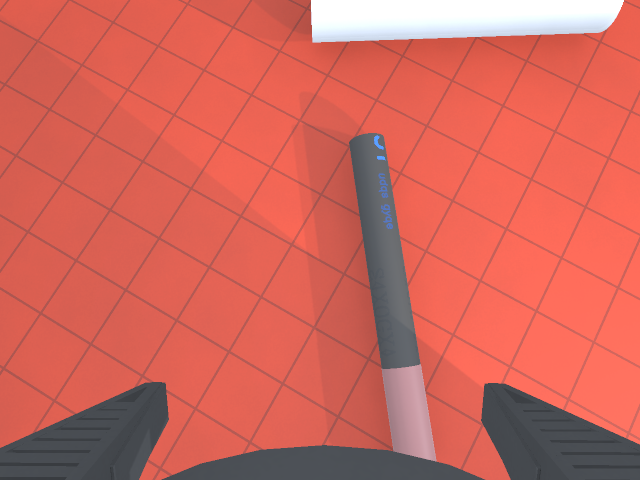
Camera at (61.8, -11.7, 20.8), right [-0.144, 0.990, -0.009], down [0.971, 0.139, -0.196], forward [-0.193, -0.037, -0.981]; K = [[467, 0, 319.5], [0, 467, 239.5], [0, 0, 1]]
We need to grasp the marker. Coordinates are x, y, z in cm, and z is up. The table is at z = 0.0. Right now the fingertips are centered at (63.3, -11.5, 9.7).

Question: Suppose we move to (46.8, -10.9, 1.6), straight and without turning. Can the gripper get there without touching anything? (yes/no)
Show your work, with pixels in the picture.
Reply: Path of the gripper's tip: (324, 401) to (386, 9)
Height above the table: 9.7 cm to 1.6 cm
After 16.9 cm, a finger hits the solid steel rod at (466, 14).
Answer: no
